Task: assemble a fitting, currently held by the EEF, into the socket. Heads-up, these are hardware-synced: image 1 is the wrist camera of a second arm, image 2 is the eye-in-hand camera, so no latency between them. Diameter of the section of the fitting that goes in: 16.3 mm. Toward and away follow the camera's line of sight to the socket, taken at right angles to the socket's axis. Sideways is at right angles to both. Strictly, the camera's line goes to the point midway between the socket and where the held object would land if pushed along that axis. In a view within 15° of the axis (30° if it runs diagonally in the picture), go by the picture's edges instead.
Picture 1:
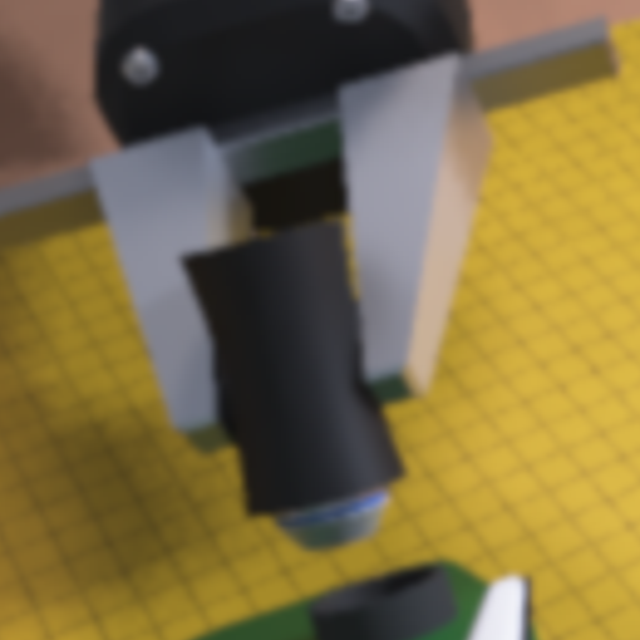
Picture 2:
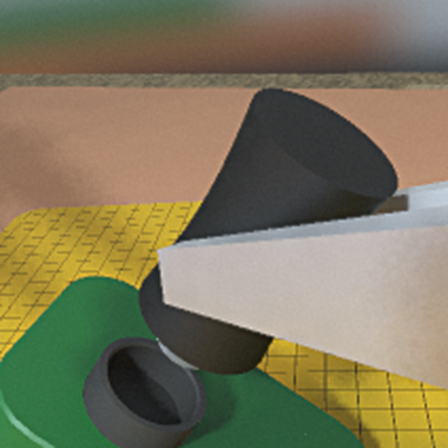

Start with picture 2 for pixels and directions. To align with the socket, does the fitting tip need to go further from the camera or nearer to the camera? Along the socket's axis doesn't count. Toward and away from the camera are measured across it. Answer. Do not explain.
Nearer

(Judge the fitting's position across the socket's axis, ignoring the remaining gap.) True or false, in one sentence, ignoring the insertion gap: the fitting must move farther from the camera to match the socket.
False, it must not move farther from the camera.

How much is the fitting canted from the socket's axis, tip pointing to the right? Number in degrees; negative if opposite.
1

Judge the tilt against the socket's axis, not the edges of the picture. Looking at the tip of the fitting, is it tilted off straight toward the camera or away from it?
Away

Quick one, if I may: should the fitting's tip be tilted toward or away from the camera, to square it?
Toward

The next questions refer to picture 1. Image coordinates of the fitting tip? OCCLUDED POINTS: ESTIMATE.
(339,540)

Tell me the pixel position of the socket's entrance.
(376,587)

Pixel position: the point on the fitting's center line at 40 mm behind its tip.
(269,268)

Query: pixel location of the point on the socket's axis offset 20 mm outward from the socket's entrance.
(336,455)

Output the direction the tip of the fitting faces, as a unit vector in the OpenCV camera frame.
[0.22, 0.97, 0.13]

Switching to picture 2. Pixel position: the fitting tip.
(185,344)

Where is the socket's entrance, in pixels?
(154,382)

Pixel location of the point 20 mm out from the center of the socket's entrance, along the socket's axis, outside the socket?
(210,303)

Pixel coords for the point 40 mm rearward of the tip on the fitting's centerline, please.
(309,165)

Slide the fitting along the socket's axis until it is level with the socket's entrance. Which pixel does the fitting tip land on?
(164,374)

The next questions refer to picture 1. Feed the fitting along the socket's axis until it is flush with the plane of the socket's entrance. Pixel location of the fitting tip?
(355,593)
